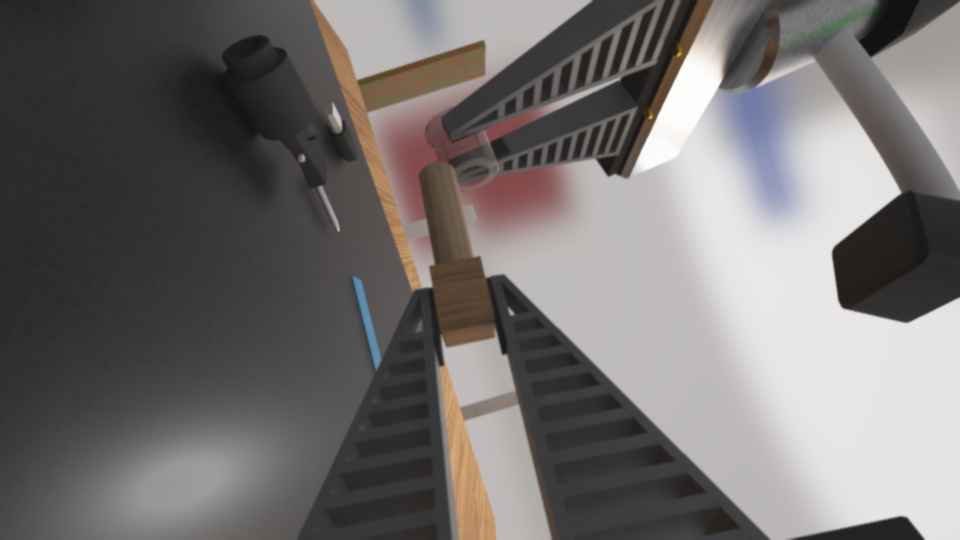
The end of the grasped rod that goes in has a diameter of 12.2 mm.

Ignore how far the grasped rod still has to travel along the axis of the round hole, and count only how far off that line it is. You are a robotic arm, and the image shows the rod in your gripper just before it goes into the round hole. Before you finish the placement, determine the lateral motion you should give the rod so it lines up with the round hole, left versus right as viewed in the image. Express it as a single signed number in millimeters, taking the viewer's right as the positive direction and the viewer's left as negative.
+11.5 mm

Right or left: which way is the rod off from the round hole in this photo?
It's off to the left.

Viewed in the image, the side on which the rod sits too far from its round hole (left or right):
Left

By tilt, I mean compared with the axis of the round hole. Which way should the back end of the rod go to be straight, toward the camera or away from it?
Away from the camera, by 5°.

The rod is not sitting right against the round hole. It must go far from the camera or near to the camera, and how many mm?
Far from the camera, by 13.2 mm.

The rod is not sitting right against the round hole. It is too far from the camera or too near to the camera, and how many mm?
Too near to the camera, by 13.2 mm.

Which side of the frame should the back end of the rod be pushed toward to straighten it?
Right
